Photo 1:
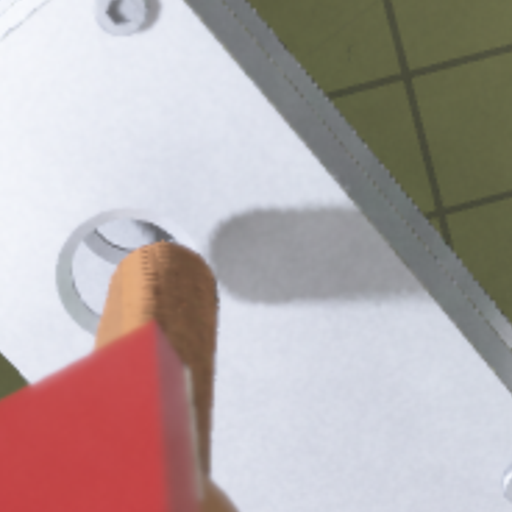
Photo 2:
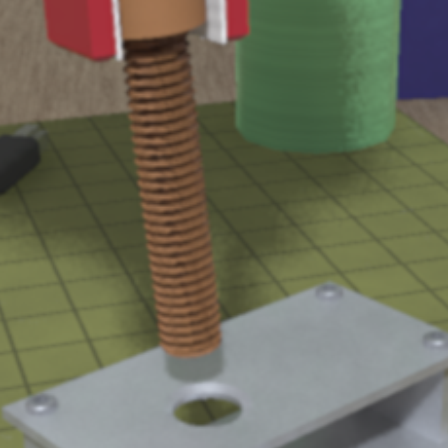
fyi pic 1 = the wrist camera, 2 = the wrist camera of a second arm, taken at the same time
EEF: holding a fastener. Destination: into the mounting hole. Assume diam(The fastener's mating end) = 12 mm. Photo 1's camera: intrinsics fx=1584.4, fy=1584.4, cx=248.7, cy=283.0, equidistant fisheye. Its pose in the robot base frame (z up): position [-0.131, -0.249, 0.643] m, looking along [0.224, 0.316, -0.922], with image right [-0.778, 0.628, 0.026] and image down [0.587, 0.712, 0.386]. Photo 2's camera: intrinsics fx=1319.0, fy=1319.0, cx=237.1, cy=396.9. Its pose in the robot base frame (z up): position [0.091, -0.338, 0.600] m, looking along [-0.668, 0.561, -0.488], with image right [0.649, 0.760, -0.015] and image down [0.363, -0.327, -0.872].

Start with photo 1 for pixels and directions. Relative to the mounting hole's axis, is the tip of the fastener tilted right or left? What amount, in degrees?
2° right

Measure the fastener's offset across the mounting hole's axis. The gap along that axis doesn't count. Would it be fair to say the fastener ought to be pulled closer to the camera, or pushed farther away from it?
pushed

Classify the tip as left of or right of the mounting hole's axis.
Right

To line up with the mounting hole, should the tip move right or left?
Left
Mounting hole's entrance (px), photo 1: [129, 277]
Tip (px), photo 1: [164, 292]
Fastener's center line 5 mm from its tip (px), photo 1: [162, 308]
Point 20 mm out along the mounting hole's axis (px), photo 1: [121, 352]
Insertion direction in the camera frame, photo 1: [-0.03, -0.39, 0.92]
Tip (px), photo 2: [191, 343]
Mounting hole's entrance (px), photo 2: [207, 404]
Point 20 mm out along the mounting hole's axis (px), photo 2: [204, 309]
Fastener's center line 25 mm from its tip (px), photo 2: [176, 221]
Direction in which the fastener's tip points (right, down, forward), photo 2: [0.09, 0.86, 0.51]
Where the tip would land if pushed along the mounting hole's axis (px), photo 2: [193, 393]
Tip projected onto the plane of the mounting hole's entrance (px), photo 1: [166, 255]

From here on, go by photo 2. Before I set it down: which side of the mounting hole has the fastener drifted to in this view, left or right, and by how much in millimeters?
Left, 2.6 millimeters

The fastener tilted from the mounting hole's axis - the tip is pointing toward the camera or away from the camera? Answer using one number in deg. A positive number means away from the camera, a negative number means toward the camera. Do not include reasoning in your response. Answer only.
+1
